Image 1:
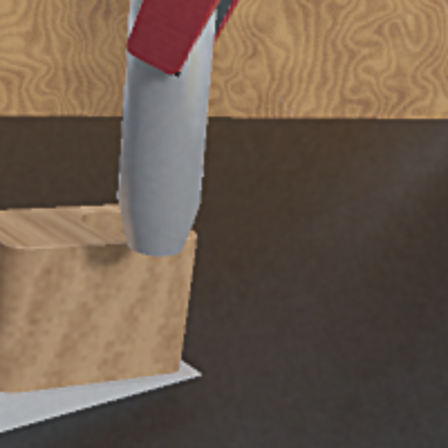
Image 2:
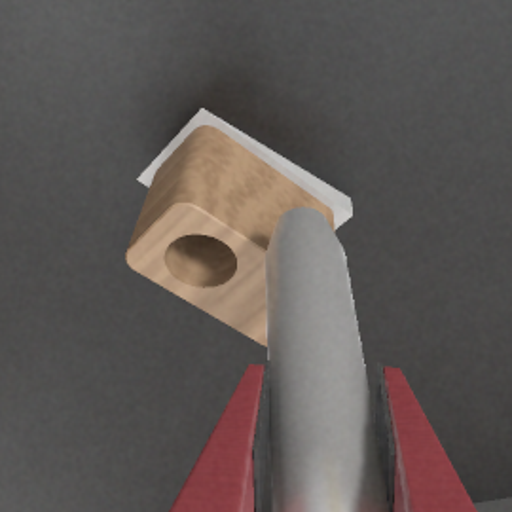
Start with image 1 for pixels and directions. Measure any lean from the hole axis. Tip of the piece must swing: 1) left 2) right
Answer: 1
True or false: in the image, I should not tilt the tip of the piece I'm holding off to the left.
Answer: False
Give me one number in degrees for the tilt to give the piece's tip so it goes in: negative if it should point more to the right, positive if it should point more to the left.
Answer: +3°
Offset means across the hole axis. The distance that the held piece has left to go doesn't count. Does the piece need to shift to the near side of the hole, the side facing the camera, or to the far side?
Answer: far
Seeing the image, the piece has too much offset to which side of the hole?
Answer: The right
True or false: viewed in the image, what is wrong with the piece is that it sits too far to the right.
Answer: True
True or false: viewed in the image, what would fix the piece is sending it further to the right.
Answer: False
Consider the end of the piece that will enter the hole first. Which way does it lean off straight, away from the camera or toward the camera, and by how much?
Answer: Away from the camera, 5°
